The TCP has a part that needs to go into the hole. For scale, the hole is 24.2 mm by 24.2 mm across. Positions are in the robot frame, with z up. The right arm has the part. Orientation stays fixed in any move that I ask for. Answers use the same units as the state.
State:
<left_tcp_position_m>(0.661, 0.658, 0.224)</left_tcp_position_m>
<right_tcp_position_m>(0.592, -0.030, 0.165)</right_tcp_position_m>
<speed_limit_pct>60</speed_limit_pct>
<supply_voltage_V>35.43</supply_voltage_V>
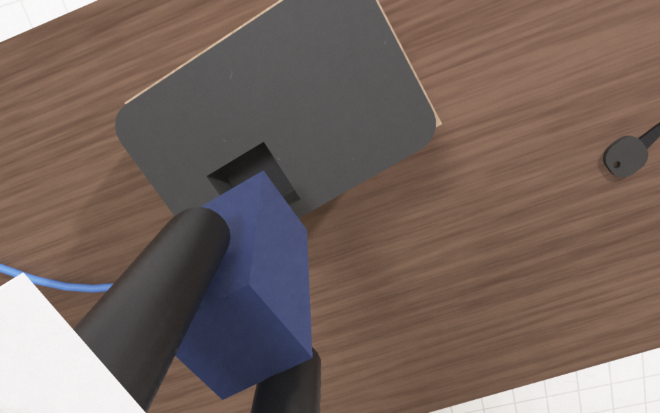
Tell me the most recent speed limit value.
60%
